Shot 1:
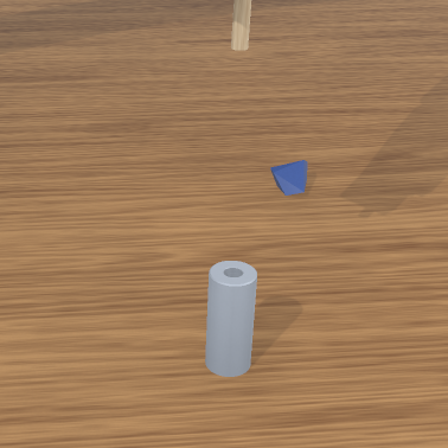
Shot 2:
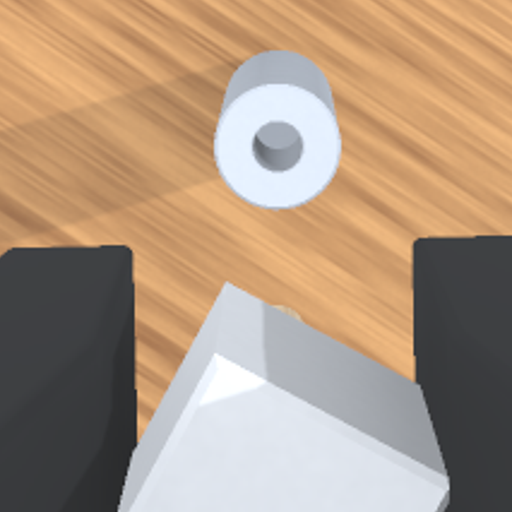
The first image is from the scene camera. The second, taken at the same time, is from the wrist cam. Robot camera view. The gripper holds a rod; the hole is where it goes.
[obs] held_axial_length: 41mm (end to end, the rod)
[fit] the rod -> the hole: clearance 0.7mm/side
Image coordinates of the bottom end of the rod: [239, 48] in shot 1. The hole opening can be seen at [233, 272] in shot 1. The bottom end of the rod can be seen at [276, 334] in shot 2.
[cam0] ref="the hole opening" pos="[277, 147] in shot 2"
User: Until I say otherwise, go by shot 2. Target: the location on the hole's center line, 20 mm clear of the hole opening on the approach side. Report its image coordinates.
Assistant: [276, 180]

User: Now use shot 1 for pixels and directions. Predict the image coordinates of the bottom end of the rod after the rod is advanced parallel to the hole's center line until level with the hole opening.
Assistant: [227, 269]

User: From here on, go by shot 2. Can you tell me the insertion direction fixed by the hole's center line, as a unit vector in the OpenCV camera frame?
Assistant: [-0.02, -0.04, 1.00]

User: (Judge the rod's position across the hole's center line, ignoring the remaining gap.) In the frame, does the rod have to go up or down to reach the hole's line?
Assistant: It has to go up in the frame.

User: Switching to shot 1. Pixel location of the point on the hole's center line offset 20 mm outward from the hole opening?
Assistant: [236, 214]

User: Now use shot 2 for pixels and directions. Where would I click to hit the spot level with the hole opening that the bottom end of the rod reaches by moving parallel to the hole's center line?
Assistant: [279, 167]

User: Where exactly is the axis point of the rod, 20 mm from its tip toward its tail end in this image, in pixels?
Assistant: [274, 416]

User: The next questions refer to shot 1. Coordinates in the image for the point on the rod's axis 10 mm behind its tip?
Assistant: [242, 10]

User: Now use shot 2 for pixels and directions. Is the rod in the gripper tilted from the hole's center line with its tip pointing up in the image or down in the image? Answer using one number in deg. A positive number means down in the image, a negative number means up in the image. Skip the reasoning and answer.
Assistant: 1
